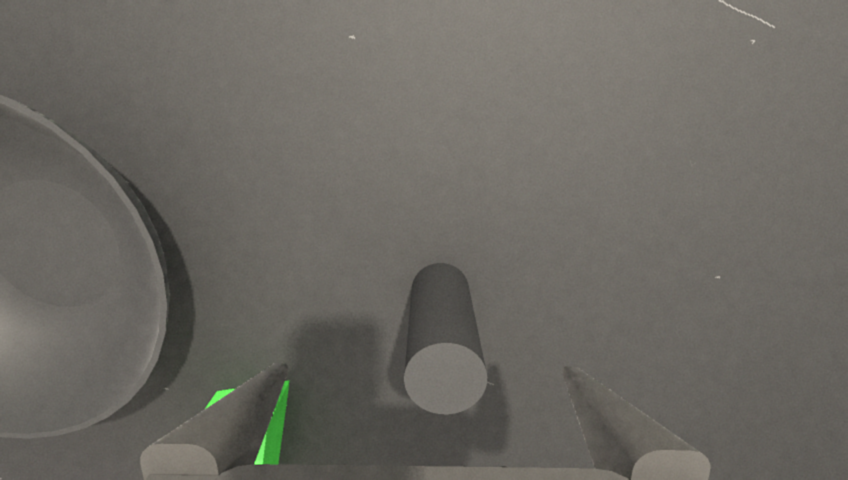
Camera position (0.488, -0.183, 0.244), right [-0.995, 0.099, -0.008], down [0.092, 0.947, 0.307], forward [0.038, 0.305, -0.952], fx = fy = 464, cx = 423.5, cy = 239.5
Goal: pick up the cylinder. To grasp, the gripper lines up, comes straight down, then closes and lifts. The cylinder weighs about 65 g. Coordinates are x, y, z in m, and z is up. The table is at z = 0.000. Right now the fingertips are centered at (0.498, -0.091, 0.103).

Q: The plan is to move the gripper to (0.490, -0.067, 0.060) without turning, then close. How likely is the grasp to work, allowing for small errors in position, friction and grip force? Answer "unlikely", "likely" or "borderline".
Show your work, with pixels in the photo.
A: Open fingertips: (342, 358) and (554, 360)
Their height above the table: 0.060 m
Way in: clear.
The fingers overlap it by 0.027 m from their tips.
Width at the pads: 0.031 m
Once gripped, the pads press on it about 10° from head-on.
Weight: about 65 g
Center of mass: (442, 326), 0.008 m horizontally from the middle of where it's gripped
The pads can hold that.
Answer: likely

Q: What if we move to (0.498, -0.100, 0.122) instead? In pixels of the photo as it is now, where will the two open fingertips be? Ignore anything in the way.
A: (265, 377) and (579, 381)

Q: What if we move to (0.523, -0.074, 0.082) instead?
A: (249, 378) and (485, 381)

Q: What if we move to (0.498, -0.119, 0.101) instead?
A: (274, 291) and (559, 294)

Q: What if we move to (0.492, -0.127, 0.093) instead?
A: (294, 260) and (571, 263)

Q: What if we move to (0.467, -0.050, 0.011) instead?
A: (402, 334) and (572, 335)

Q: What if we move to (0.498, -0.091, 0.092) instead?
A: (296, 351) and (554, 354)

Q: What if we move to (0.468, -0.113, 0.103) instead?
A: (364, 302) and (653, 305)
